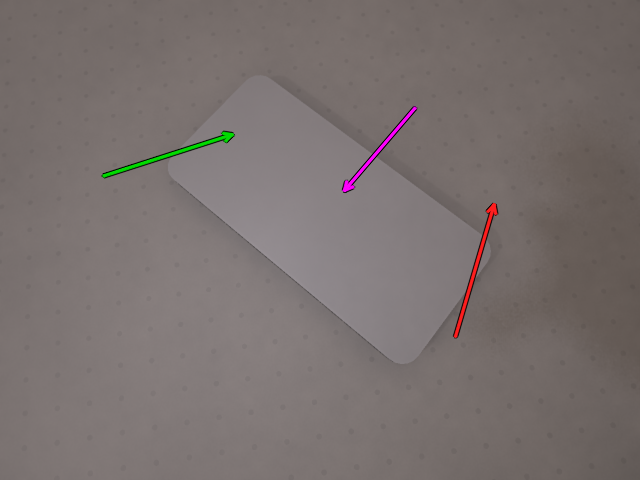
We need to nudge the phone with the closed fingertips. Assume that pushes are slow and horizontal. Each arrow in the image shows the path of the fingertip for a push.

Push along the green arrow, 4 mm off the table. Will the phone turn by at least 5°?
Yes

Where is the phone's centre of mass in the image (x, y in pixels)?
(324, 209)
